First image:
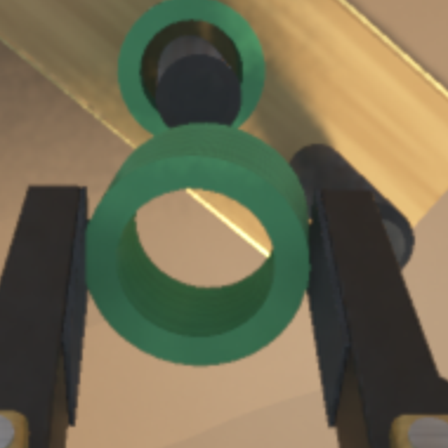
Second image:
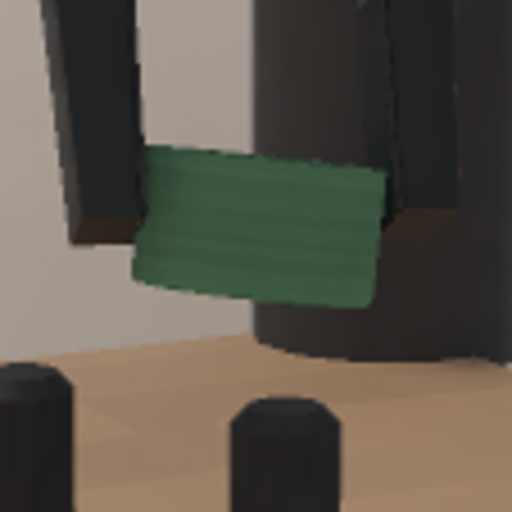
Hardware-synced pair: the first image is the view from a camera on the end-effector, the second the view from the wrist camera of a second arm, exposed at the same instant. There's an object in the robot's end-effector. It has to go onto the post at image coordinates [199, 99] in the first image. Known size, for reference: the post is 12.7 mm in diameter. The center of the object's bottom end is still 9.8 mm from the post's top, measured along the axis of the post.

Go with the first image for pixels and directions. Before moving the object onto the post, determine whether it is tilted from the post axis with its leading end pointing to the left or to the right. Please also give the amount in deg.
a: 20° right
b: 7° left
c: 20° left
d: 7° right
d
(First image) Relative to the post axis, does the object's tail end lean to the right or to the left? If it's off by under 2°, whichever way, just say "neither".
left
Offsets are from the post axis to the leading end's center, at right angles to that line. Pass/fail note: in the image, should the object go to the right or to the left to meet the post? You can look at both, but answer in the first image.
To the left
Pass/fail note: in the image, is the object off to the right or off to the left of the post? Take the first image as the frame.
Off to the right
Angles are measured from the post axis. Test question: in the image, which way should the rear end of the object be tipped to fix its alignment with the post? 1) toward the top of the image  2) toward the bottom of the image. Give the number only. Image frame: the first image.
1
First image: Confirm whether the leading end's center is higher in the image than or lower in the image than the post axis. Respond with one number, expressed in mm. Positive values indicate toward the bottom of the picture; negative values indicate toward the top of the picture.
15.9
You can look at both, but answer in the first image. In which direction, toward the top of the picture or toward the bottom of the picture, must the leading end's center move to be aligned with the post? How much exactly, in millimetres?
up, 15.9 mm
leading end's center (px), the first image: [206, 221]
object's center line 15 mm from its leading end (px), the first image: [195, 263]
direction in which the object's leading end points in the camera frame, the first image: [0.10, -0.37, 0.92]
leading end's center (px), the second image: [251, 292]
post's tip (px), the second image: [285, 405]
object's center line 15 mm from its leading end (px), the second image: [265, 164]
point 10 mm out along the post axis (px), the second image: [286, 318]
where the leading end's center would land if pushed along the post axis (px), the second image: [250, 374]
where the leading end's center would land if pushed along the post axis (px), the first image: [203, 206]
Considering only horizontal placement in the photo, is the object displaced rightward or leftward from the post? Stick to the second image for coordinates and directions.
It's displaced leftward.
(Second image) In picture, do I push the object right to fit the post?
Yes
